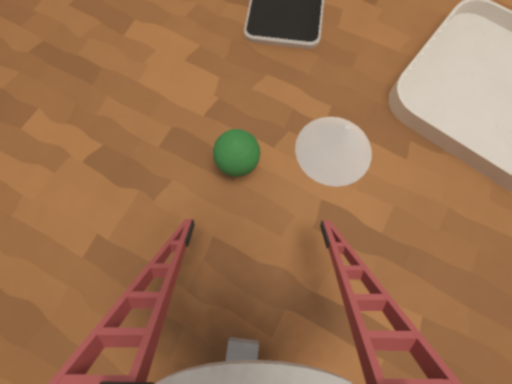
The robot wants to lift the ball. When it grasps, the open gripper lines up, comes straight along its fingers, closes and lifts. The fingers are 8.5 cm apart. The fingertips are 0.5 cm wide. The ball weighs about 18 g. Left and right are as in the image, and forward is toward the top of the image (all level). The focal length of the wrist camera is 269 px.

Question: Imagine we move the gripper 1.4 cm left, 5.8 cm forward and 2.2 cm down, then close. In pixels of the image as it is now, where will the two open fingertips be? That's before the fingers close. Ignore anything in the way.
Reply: (188, 156) and (292, 157)

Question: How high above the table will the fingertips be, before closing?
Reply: 1.7 cm

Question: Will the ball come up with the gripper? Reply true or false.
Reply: true
